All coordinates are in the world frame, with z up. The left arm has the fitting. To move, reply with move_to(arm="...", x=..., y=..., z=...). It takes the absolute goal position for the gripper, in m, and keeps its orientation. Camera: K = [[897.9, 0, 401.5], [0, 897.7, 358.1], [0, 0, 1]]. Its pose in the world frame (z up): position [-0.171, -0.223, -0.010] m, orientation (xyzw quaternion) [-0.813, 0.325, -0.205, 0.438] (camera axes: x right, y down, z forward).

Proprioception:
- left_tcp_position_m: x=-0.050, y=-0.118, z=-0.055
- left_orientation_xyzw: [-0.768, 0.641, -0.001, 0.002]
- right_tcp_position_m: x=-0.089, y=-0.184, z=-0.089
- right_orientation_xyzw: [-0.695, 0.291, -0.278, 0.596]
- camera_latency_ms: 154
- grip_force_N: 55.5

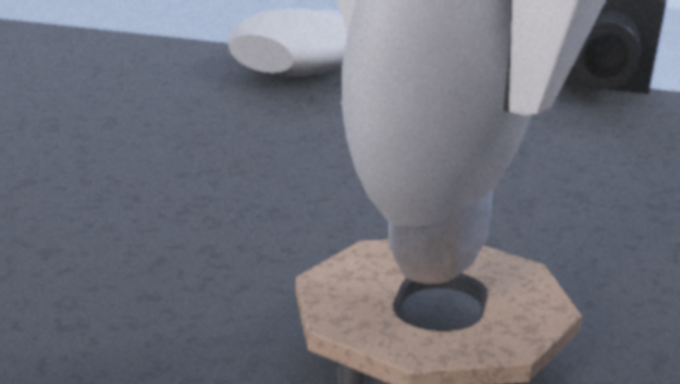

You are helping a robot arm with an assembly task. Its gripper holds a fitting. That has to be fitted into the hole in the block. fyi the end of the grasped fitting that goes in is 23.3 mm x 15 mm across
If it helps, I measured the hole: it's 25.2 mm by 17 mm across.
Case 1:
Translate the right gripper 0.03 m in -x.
move_to(arm="right", x=-0.119, y=-0.184, z=-0.089)

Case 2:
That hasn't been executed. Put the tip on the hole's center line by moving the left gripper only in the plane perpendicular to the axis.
move_to(arm="left", x=-0.045, y=-0.115, z=-0.055)
